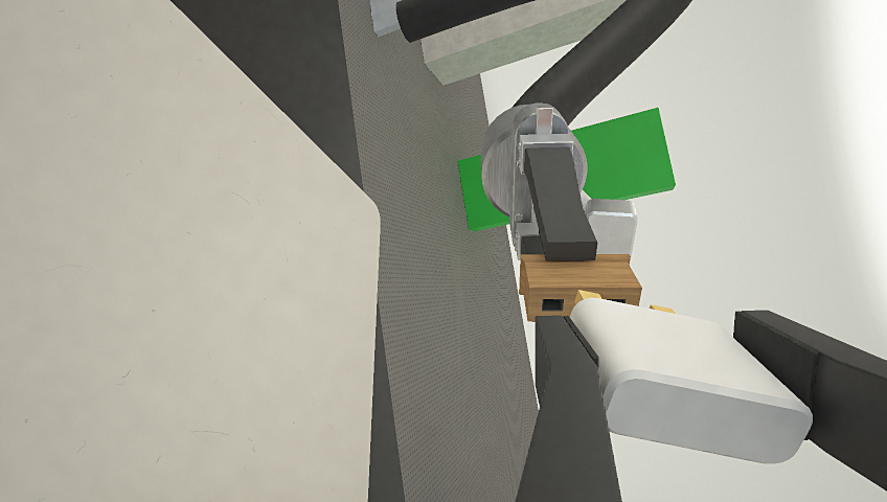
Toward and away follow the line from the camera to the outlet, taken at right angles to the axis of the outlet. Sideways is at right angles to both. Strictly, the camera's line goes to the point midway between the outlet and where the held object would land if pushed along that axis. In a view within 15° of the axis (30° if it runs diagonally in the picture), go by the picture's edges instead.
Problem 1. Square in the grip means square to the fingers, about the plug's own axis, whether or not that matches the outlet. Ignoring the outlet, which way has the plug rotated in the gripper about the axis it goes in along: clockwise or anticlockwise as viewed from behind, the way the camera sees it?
clockwise
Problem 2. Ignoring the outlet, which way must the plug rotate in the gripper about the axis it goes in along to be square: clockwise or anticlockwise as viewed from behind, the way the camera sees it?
anticlockwise
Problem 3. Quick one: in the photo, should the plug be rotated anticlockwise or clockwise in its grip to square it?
It should be rotated anticlockwise in its grip.
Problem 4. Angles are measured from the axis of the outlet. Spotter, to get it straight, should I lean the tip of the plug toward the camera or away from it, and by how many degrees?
Toward the camera, 8°
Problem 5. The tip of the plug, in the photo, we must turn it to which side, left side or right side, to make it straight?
right
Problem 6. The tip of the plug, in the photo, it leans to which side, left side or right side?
left
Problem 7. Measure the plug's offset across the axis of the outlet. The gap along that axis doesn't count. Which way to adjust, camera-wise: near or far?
Far.
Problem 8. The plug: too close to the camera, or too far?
Too close
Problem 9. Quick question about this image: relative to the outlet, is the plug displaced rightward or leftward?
It's displaced rightward.
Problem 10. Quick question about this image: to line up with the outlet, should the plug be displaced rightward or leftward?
It should be displaced leftward.
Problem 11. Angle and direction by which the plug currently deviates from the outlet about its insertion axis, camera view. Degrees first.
13° clockwise
